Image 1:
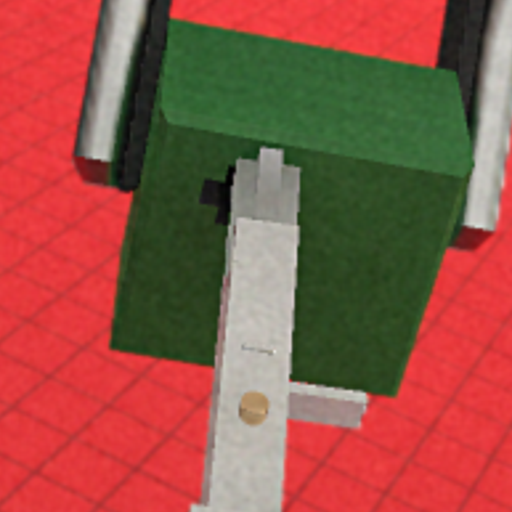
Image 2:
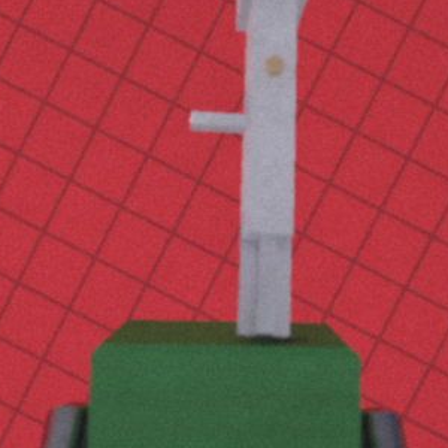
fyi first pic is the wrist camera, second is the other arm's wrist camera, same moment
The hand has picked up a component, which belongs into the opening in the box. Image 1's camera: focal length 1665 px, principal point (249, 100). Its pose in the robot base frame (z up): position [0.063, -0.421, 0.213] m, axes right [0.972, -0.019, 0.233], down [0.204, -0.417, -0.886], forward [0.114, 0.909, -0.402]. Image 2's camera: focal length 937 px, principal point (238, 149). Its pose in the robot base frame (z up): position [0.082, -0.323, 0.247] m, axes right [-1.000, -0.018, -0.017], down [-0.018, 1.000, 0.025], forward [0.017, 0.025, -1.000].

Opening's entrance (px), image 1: (236, 197)
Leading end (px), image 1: (267, 169)
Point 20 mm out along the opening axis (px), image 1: (232, 356)
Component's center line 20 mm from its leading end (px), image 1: (250, 370)
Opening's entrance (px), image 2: (278, 339)
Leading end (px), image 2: (262, 336)
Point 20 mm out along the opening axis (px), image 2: (282, 144)
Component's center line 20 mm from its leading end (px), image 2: (267, 143)
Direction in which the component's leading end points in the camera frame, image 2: [-0.03, 0.95, -0.30]
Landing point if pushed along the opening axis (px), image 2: (262, 343)
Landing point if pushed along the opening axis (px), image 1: (267, 165)
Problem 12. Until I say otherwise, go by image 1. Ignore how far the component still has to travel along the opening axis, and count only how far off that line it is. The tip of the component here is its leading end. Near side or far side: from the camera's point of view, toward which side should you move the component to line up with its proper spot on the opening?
Far side
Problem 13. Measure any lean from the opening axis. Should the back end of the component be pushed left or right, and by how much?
Right, 3°
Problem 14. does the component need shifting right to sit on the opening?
no
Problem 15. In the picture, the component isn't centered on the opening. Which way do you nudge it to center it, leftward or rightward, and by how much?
Leftward, 2.5 mm
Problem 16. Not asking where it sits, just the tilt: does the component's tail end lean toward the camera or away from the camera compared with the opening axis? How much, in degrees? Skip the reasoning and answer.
12 deg away
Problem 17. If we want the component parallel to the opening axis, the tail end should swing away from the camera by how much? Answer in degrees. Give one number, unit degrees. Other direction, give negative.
-12
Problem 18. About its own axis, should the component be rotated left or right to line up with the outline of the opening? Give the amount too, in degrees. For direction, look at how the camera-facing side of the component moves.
3 deg right
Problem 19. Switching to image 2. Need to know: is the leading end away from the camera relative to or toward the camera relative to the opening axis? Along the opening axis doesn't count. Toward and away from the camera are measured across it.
Toward
